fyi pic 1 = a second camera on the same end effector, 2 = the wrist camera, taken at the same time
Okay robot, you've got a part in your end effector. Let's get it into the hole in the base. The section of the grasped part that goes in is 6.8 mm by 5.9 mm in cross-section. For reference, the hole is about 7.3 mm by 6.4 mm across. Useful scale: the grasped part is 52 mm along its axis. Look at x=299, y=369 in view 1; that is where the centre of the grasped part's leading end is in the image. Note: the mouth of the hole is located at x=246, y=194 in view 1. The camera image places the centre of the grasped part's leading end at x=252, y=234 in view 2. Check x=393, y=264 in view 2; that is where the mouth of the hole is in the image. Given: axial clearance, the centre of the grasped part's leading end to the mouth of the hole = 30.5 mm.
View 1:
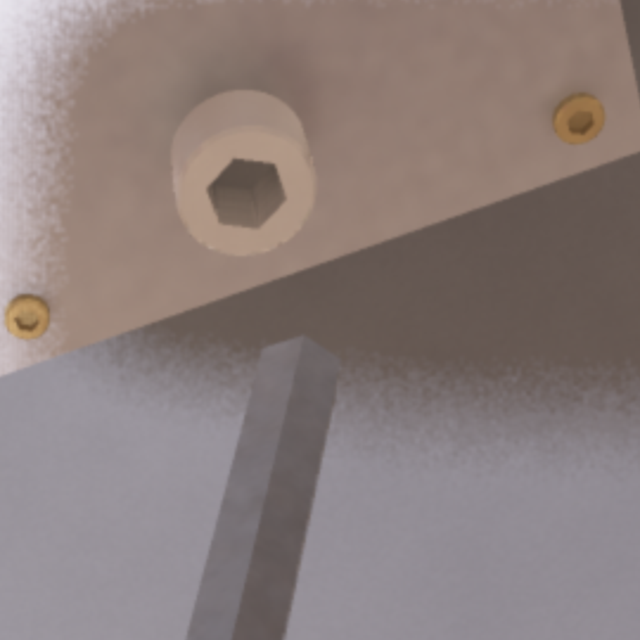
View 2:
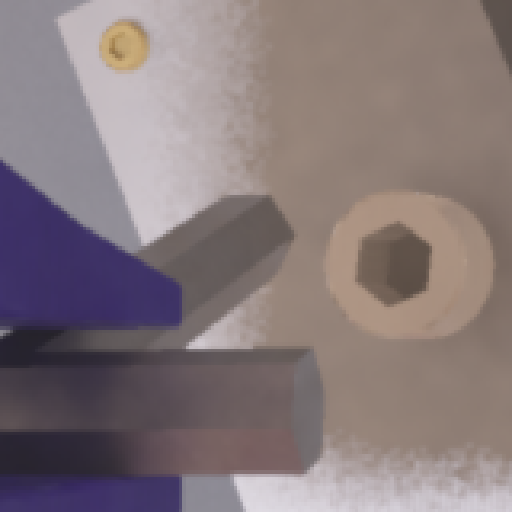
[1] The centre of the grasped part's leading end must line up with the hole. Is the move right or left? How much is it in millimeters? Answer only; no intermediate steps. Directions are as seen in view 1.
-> left, 1 mm
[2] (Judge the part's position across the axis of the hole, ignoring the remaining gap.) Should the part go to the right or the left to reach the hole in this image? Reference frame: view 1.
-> The left
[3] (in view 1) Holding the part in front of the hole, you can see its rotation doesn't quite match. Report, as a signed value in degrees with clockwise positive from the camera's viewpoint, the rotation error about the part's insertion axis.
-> +23 degrees
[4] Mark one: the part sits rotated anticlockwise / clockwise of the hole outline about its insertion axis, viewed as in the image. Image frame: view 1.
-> clockwise
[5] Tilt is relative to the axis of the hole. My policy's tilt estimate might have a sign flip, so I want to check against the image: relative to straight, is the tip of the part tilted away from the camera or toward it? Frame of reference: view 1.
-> The tip is tilted toward the camera.
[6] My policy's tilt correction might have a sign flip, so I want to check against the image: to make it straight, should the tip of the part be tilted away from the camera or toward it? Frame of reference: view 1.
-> The tip should be tilted away from the camera.
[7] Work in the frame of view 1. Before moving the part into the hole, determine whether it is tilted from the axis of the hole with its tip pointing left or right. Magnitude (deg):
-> right, 15°
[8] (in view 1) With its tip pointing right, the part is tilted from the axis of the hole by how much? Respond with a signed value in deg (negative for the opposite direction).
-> +15
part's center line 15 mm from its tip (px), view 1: x=270, y=494
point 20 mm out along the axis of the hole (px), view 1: x=269, y=303
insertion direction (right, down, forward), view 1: [0.01, -0.62, 0.78]
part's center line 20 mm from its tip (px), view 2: x=165, y=295
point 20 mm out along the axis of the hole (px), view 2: x=307, y=255
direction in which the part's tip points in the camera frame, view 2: [0.25, -0.25, 0.94]
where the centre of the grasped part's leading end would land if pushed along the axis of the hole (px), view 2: x=390, y=250
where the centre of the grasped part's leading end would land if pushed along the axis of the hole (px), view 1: x=260, y=191
